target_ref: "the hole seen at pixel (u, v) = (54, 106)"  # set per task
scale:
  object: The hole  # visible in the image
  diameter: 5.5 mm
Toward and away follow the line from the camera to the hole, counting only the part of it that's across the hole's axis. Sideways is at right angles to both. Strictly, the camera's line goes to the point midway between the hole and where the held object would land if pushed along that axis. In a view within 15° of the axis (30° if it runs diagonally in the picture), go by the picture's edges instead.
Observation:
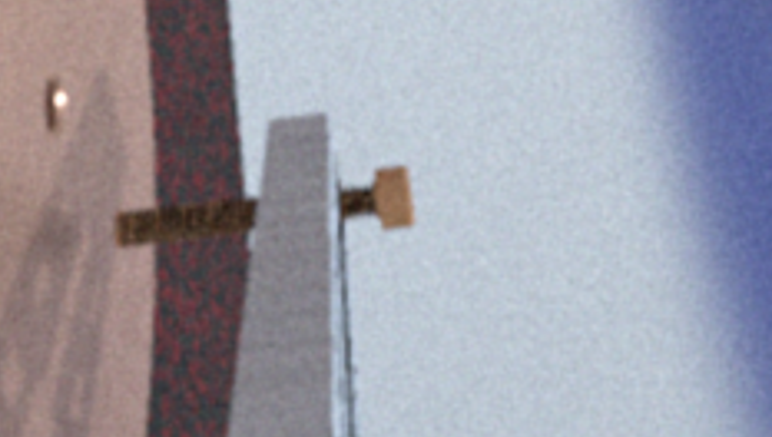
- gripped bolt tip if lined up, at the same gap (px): [86, 102]
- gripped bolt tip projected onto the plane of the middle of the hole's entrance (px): [88, 233]
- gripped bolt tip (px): [118, 229]
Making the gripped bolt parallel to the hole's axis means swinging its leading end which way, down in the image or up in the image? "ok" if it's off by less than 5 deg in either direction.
ok
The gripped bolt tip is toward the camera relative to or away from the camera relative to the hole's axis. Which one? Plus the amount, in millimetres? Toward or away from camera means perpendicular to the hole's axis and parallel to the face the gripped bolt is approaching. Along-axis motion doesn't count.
away, 10.9 mm
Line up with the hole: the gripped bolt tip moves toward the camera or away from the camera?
toward
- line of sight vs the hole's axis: 72.2 deg
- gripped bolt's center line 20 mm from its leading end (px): [297, 208]
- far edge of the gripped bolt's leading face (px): [122, 228]
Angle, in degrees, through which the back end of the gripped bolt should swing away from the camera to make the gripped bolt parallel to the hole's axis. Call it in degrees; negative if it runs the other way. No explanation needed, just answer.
-0.1
